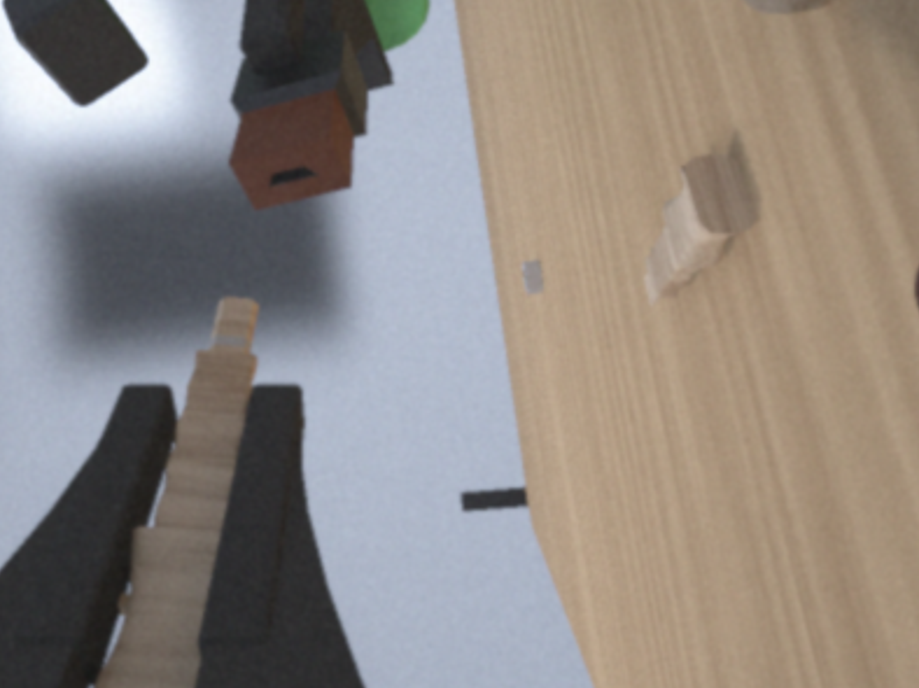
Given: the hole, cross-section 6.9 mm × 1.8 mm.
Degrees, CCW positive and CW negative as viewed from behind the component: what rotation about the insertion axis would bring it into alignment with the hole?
25°
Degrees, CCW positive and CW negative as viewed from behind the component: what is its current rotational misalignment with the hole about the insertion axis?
-25°
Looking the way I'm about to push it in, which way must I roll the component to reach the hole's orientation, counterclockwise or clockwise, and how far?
Counterclockwise, 25°.
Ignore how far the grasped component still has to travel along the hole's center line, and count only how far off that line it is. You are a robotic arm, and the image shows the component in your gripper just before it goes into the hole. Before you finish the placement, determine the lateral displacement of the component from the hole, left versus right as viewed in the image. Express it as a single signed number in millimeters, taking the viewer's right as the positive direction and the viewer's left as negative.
-3.9 mm
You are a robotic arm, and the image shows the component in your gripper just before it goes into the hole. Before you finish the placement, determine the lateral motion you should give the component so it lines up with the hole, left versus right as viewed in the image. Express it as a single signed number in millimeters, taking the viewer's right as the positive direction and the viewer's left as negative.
+3.9 mm
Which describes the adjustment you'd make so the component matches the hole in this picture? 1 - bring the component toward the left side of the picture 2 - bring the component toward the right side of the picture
2
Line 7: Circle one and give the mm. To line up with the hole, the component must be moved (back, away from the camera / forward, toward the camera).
Forward, toward the camera, 19.6 mm
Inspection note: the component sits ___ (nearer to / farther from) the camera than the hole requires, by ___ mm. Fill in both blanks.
Farther from, 19.6 mm
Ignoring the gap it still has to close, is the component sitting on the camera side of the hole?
No
